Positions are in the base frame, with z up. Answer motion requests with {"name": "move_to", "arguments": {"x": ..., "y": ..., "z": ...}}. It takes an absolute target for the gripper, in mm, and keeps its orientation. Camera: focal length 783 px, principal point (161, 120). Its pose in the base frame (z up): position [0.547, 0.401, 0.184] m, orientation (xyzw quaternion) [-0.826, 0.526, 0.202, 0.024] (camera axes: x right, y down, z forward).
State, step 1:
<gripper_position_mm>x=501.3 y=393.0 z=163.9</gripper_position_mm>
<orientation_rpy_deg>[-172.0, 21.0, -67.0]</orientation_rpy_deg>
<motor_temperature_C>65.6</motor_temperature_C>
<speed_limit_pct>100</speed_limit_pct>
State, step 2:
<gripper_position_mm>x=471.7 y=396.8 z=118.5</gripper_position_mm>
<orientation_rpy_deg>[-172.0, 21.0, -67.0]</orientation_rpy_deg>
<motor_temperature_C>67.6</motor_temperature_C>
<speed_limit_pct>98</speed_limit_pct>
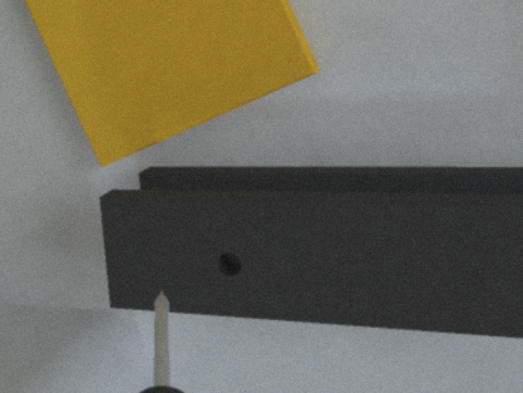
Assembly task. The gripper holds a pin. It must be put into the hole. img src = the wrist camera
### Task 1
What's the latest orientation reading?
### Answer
[-172.0, 21.0, -67.0]
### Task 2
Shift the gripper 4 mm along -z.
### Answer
{"name": "move_to", "arguments": {"x": 471.7, "y": 396.8, "z": 114.5}}
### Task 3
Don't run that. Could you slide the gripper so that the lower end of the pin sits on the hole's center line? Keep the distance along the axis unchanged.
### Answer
{"name": "move_to", "arguments": {"x": 475.3, "y": 389.1, "z": 118.5}}
